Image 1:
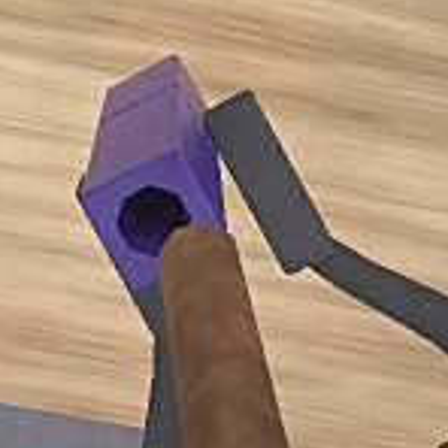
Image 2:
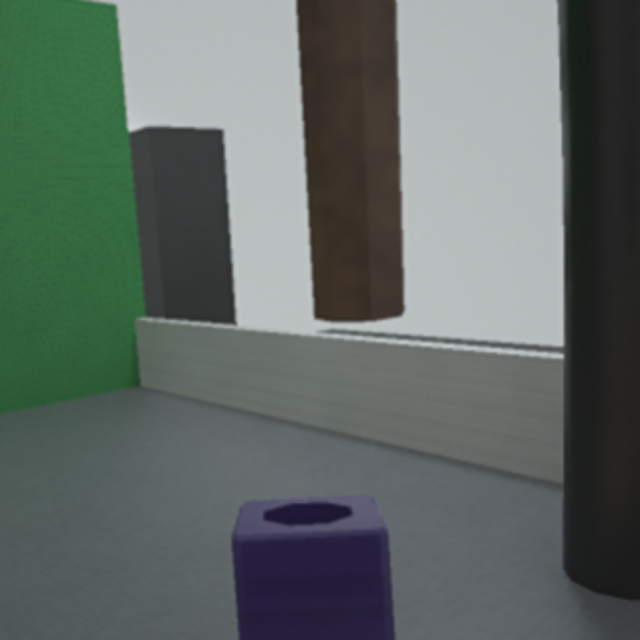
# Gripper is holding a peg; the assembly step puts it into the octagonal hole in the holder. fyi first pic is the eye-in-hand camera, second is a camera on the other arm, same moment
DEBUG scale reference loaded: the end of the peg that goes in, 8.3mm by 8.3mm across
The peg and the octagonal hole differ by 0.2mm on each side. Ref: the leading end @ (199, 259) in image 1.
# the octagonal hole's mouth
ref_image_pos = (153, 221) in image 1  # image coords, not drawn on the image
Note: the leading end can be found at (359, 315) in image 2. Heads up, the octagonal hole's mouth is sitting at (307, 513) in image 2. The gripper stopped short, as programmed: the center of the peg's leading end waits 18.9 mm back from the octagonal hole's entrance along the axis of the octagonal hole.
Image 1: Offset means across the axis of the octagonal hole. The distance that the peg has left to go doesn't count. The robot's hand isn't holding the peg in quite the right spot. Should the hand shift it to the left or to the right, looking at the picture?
It should shift it to the left.

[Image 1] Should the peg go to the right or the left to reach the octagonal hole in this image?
The left
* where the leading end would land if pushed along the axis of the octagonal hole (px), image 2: (371, 508)

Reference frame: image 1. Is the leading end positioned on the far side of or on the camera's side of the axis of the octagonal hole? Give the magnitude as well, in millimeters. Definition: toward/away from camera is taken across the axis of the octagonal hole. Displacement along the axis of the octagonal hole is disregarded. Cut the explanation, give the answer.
3.5 mm to the camera's side

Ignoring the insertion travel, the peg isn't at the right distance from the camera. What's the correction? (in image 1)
Move it farther from the camera.
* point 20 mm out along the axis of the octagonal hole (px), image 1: (149, 294)
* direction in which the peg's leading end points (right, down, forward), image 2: [0.08, 0.97, 0.24]
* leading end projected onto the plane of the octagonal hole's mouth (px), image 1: (196, 194)

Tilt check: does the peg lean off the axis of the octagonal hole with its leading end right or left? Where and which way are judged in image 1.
left

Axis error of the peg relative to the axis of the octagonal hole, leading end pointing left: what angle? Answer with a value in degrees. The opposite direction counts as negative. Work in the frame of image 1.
5
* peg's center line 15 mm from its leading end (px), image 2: (352, 152)
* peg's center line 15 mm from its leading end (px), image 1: (217, 350)

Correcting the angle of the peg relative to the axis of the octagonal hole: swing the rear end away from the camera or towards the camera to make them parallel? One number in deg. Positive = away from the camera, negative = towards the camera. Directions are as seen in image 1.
-9

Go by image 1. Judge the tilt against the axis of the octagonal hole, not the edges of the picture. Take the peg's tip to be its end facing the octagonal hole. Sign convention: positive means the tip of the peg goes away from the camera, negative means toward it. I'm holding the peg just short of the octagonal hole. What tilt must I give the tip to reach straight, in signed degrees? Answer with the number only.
9
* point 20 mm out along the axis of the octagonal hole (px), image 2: (293, 308)

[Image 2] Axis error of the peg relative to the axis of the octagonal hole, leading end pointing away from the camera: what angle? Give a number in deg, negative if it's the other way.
10

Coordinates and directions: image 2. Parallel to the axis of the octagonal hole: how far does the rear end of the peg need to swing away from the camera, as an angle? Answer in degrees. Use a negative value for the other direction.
10
